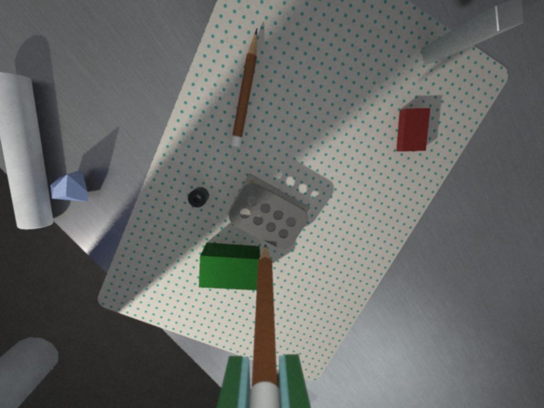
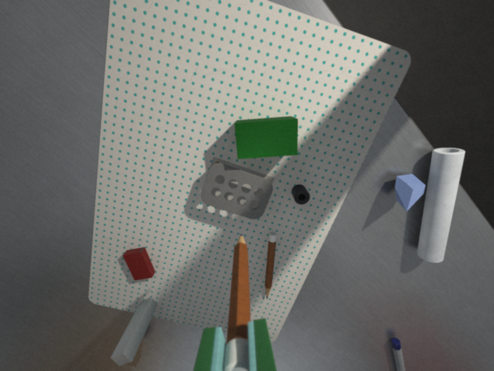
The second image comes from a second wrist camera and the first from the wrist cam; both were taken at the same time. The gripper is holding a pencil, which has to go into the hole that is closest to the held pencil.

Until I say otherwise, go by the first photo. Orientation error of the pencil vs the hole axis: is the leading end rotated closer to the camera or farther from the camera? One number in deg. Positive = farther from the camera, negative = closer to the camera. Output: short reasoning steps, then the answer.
If it were straight, the pencil would be seen about 27° from end-on
It's seen about 30° from end-on
Its back end leans 30 - 27 = 3° farther from the camera, so its leading end points closer to the camera
So: -3
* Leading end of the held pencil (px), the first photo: [265, 244]
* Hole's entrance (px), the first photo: [265, 208]
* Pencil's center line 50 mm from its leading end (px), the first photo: [265, 293]
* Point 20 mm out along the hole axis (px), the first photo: [265, 215]
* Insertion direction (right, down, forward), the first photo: [-0.02, -0.31, 0.95]
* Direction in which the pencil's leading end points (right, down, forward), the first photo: [-0.02, -0.35, 0.94]
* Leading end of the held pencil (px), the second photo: [241, 234]
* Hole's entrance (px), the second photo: [241, 200]
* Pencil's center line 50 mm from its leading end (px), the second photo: [240, 271]
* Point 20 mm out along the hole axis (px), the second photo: [241, 207]
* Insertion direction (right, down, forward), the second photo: [-0.02, -0.27, 0.96]
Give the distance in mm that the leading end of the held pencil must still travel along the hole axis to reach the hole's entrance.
Can't tell exactly from this far: roughly 63 to 89 mm. A closer look would settle it.
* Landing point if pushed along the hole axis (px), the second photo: [241, 200]
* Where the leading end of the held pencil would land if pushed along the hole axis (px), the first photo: [265, 208]
